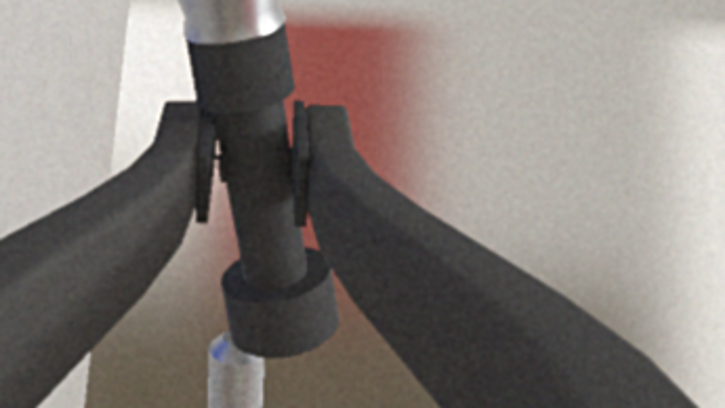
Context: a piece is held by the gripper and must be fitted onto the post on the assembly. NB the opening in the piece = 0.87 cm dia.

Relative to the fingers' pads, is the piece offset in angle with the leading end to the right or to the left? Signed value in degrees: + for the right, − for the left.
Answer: 11
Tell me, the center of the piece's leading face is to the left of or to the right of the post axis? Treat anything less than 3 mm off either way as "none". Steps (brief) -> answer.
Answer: Leading end at (284, 327), post at (237, 337)
Gap along the axis ≈ 1.6 mm
Pushed straight on, it lands at (284, 337)
Its miss has a component of 47.4 px to the right
Scale that way ≈ 6.82 px/mm
Offset = 47.4 / 6.82 = 7.0 mm
Answer: right
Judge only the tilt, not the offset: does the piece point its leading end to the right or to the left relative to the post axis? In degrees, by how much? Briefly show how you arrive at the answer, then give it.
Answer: Leading end at (284, 327)
30 mm back along its center line: (252, 135)
If it were straight, that would be at (292, 135)
The difference has a component of 39.9 px to the left
At about 7.06 px/mm, that's 39.9 / 7.06 = 5.7 mm
Its back end leans asin(5.7 / 30) = 11° that way, so its leading end points to the right
Answer: right, 11 deg
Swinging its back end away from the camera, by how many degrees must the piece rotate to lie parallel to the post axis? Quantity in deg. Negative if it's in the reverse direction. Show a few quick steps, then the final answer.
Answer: If it were straight, the piece would be seen about 58° from end-on
It's seen about 59° from end-on
Its back end leans 59 - 58 = 1° further from the camera, so its leading end points nearer to the camera
Answer: -1
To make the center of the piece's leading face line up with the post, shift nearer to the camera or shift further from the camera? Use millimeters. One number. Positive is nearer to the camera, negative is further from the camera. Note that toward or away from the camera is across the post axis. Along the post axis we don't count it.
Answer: 0.4
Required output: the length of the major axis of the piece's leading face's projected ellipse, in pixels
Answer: 110 px
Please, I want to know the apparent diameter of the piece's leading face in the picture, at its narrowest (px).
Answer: 60 px
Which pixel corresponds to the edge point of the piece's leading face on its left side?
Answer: (230, 334)
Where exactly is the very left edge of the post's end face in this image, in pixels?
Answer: (222, 336)
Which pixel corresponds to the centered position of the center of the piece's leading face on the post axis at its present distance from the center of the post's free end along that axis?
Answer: (237, 327)
